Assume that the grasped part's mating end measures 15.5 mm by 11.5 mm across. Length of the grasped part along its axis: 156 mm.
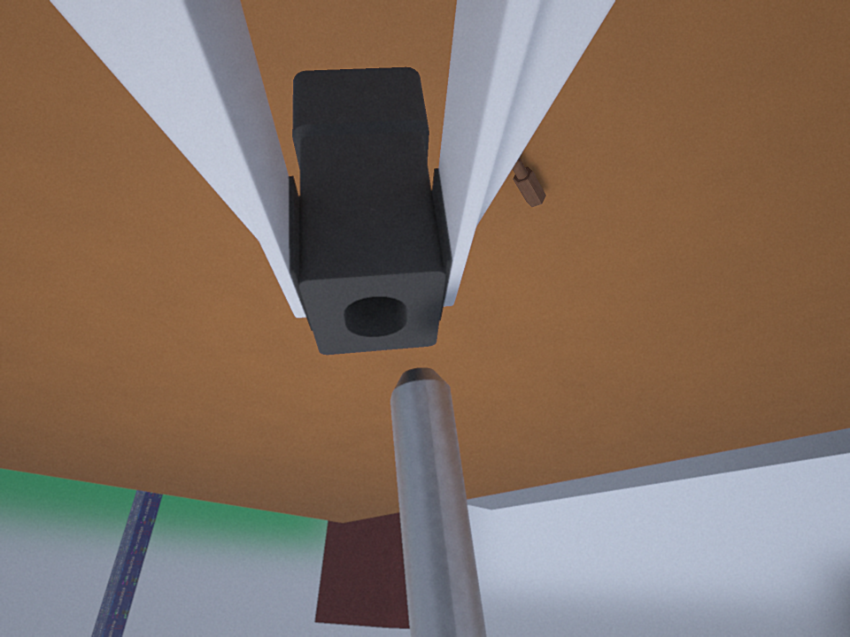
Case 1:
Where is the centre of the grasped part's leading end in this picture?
[417, 376]
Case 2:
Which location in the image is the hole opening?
[376, 318]
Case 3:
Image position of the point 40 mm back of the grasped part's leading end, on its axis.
[443, 597]
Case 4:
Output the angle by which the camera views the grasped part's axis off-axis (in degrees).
67.2 degrees
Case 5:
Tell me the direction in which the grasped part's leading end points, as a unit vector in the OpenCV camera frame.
[-0.11, -0.87, 0.48]
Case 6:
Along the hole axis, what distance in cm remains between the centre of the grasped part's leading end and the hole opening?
1.1 cm
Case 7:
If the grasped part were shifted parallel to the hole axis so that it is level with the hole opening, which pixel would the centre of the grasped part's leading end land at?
[412, 330]
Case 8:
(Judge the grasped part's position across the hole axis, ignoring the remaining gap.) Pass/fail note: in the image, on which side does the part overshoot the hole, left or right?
Right
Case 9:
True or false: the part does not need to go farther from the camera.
True
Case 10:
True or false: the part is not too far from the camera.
False
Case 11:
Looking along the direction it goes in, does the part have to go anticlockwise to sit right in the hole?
Yes
